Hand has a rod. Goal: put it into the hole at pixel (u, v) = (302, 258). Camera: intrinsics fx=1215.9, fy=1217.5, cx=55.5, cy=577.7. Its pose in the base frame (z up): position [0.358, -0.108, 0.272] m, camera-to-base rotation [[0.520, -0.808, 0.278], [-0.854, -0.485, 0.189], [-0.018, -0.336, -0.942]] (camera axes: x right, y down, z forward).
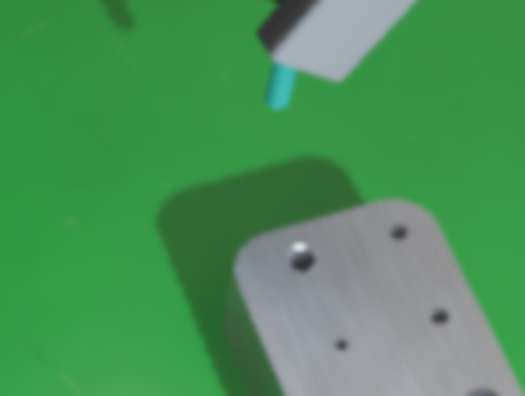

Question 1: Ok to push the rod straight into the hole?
No. Tilt the rod's tail end 9° to the near side, pivoting on its bottom. Shift the rod 14.9 mm right and 24.4 mm to the near side. Then push it straight in.

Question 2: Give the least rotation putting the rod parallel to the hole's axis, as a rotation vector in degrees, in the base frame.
[2, -8, 0]

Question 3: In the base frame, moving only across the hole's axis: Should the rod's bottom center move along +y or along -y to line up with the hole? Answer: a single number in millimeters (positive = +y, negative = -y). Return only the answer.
-21.1

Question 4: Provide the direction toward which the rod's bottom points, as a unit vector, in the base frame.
[-0.15, -0.03, -0.99]
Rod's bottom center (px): [275, 102]
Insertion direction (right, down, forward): [0.02, 0.34, 0.94]
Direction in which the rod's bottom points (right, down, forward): [-0.04, 0.46, 0.89]
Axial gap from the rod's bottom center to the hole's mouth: 21.2 mm
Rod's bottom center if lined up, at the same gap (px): [319, 202]
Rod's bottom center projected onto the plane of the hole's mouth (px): [262, 163]
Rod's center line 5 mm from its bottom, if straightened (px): [279, 86]
